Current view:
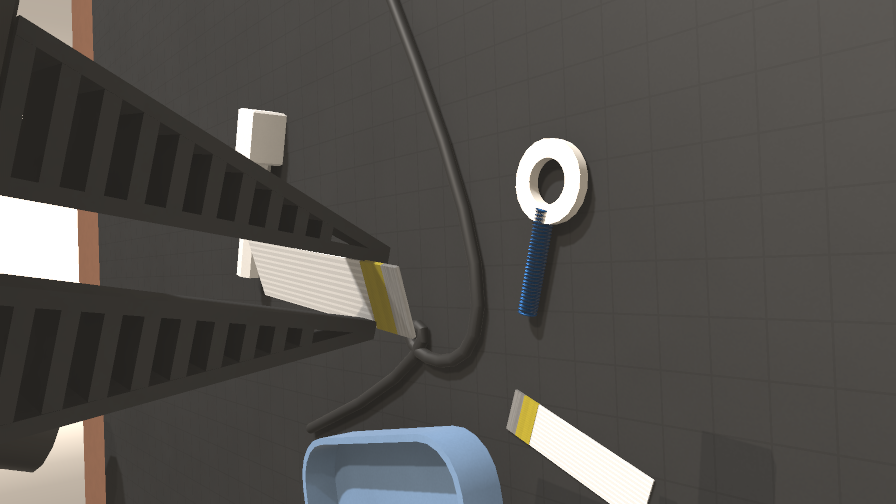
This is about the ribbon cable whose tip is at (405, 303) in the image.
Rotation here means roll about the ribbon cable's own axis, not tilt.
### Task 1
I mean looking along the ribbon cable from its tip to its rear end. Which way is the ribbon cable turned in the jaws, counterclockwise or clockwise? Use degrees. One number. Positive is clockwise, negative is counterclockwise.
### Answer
-31
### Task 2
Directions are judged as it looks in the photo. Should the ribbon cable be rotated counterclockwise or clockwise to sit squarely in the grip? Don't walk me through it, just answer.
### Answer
Clockwise
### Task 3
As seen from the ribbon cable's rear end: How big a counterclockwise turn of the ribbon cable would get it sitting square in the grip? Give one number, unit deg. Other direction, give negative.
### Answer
31
